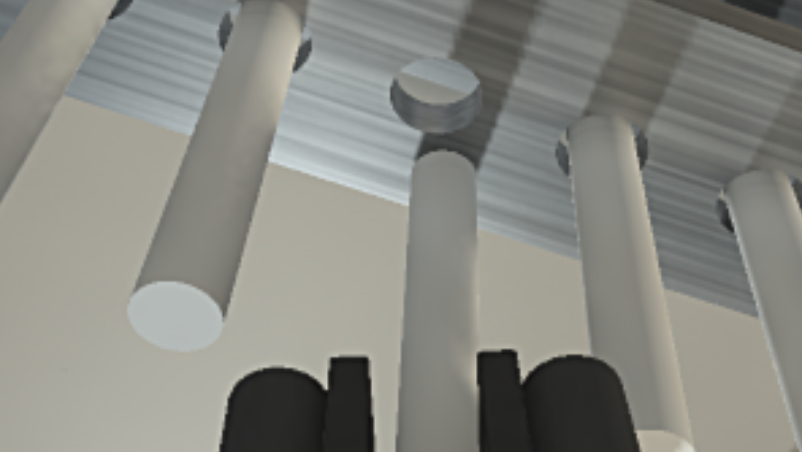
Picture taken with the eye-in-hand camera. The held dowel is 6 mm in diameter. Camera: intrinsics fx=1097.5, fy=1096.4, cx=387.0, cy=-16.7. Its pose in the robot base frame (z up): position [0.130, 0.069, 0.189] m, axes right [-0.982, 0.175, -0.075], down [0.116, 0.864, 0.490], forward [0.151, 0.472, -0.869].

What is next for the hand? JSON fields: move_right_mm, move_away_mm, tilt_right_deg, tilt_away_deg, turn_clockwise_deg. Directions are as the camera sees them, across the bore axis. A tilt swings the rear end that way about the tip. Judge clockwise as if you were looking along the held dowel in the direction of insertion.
{"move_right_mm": -1.0, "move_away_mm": -8.5, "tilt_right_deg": -1, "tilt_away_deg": 0, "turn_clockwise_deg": 0}
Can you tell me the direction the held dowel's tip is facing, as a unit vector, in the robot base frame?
[0.02, -0.01, -1.00]
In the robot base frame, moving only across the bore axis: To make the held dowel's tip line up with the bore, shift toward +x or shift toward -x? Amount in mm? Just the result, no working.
-x, 0.6 mm
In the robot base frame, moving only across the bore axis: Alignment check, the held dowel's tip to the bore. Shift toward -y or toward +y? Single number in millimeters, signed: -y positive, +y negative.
+8.6
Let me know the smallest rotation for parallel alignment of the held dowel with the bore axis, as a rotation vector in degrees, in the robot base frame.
[0, 1, 0]
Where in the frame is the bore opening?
(436, 96)
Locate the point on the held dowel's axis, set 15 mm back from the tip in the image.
(441, 297)
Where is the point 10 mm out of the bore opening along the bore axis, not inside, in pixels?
(431, 168)
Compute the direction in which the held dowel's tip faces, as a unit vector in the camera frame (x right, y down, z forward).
[0.06, -0.49, 0.87]
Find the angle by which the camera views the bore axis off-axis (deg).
35 deg
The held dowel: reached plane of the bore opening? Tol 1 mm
Yes
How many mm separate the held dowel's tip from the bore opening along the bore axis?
0.5 mm
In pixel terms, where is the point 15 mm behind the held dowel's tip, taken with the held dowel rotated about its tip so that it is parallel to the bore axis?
(437, 297)
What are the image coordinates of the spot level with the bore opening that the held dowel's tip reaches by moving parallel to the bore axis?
(443, 172)
